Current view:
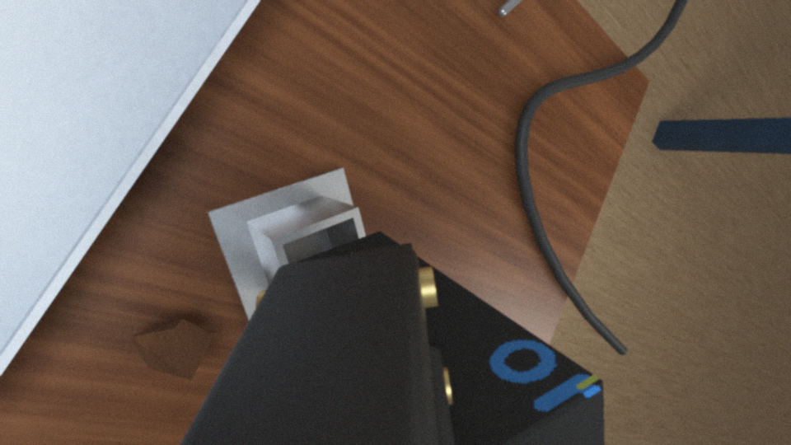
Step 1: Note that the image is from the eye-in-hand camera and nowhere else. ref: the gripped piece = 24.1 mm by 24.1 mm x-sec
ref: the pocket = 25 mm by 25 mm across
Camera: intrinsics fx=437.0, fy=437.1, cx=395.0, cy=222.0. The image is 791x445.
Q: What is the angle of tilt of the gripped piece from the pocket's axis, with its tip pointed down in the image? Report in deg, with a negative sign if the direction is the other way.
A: -5
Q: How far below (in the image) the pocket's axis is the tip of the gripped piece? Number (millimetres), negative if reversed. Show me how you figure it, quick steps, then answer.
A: Tip at (349, 283), pocket at (329, 265)
Gap along the axis ≈ 23.7 mm
Pushed straight in, it lands at (318, 262)
Its miss has a component of 4.7 px up in the image
Scale that way ≈ 2.94 px/mm
Offset = 4.7 / 2.94 = 1.6 mm
Answer: -1.6
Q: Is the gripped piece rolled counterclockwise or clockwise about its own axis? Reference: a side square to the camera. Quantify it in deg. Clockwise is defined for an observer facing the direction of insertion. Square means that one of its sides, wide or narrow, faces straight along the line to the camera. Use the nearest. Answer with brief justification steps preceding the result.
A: Across its tip, its midline runs from (310, 299) to (385, 268)
Square to the camera, that would run from (318, 312) to (379, 255)
So it's rolled about 24° clockwise
Answer: clockwise, 24 deg
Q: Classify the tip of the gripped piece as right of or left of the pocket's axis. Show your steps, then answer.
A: Tip at (349, 283), pocket at (329, 265)
Gap along the axis ≈ 23.7 mm
Pushed straight in, it lands at (318, 262)
Its miss has a component of 11.4 px left
Scale that way ≈ 2.91 px/mm
Offset = 11.4 / 2.91 = 3.9 mm
Answer: left
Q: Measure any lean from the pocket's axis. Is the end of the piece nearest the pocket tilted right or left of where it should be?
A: right
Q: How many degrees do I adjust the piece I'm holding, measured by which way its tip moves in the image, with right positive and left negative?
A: -5°
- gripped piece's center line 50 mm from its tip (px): (444, 388)
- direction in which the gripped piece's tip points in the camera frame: [-0.44, -0.26, 0.86]
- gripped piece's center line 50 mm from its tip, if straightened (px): (465, 362)
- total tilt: 7 deg
